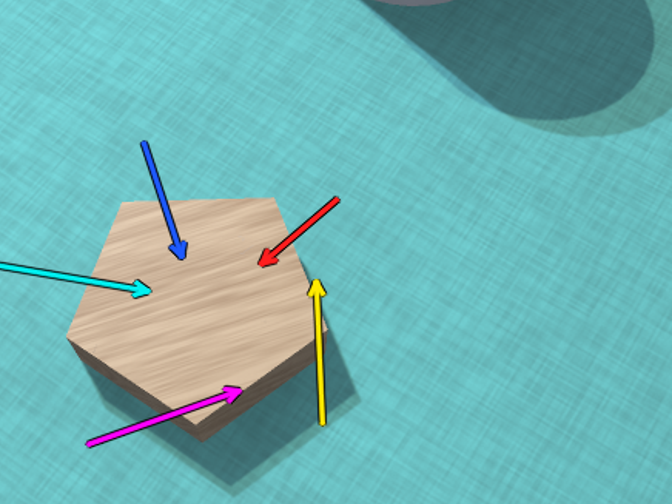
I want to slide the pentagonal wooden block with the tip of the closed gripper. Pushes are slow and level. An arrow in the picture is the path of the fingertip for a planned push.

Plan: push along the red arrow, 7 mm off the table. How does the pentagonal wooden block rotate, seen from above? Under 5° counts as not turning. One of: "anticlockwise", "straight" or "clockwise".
straight
